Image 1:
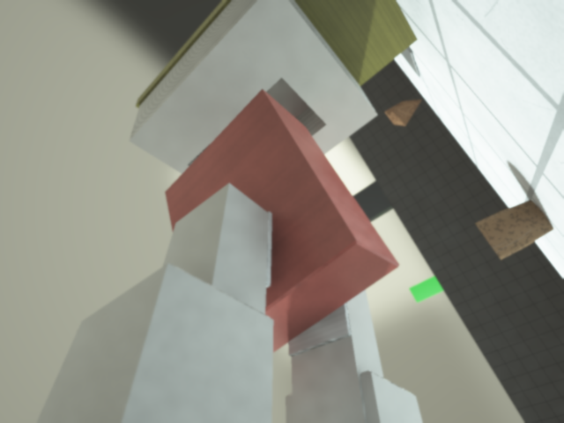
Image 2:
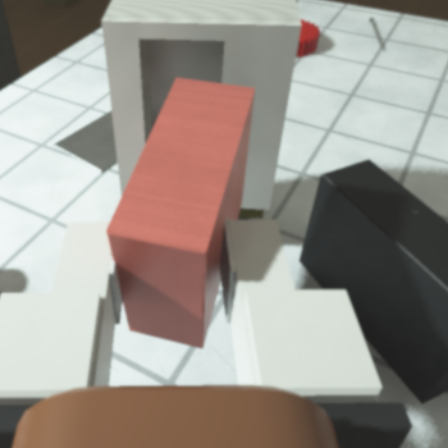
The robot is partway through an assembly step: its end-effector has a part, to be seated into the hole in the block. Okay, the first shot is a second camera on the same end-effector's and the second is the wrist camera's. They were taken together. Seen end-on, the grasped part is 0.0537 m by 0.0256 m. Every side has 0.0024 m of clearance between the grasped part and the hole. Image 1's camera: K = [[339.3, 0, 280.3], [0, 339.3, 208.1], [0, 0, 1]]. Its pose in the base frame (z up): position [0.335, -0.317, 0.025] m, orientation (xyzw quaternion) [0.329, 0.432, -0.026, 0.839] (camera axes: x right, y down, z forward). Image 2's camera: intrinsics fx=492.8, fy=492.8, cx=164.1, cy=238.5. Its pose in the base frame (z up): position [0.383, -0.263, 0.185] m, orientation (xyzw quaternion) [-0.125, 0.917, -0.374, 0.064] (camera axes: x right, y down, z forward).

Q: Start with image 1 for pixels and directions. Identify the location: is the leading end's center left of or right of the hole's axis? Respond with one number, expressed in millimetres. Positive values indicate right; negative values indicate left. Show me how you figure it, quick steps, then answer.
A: Leading end at (235, 158), hole at (255, 145)
Gap along the axis ≈ 21.6 mm
Pushed straight in, it lands at (233, 127)
Its miss has a component of 20.6 px left
Scale that way ≈ 2.28 px/mm
Offset = 20.6 / 2.28 = 9.0 mm
So: -9.0
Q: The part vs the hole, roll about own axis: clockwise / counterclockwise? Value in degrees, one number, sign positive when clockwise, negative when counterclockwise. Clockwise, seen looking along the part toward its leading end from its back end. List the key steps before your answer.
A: Across its leading end, its midline runs from (192, 201) to (284, 109)
Matched to the hole, that would run from (192, 201) to (284, 109)
So it's rolled about 0°
So: 0
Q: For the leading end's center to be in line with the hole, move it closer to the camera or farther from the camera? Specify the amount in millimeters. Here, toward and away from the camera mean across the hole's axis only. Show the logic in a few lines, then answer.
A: Image 1: leading end at (235, 158), hole at (255, 145)
Image 2: leading end at (213, 145), hole at (181, 112)
Let g be the gap along the axis, d the offset away from image 1's camera, and s the offset to the right in image 1
s ≈ -9.0 mm
In image 1 it looks 4.0 mm out along the axis: 0.58 g + 0.81 d + 0.04 s = 4.0
In image 2 it looks 9.4 mm out along the axis: 0.52 g - 0.46 d + 0.72 s = 9.4
Solving: g = 21.6 mm, d = -10.1 mm
So: 10.1 mm farther
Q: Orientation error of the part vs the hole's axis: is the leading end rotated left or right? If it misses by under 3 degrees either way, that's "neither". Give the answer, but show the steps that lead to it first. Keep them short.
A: Leading end at (235, 158)
50 mm back along its center line: (278, 263)
If it were straight, that would be at (242, 266)
The difference has a component of 36.6 px right
At about 3.46 px/mm, that's 36.6 / 3.46 = 10.6 mm
Its back end leans asin(10.6 / 50) = 12° that way, so its leading end points left
So: Left
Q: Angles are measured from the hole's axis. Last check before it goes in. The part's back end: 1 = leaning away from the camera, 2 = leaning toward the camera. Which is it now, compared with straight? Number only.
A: 1
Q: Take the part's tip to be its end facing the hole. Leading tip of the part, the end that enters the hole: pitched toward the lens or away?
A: Toward the lens
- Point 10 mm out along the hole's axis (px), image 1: (257, 158)
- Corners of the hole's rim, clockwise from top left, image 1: (187, 164), (281, 77), (326, 124), (235, 196)
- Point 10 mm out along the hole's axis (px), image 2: (178, 126)
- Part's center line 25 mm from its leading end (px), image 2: (196, 194)
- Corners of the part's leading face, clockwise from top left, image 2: (178, 78), (253, 88), (241, 200), (181, 189)
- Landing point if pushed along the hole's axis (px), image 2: (215, 113)
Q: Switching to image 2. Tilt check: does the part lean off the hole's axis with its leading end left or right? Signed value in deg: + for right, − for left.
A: 10
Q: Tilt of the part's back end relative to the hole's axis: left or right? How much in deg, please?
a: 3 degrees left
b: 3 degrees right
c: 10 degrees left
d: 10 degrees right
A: c
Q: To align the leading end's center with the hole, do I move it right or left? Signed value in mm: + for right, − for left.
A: -13.4
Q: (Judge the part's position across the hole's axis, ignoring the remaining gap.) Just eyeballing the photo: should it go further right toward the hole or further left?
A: It should go further left.
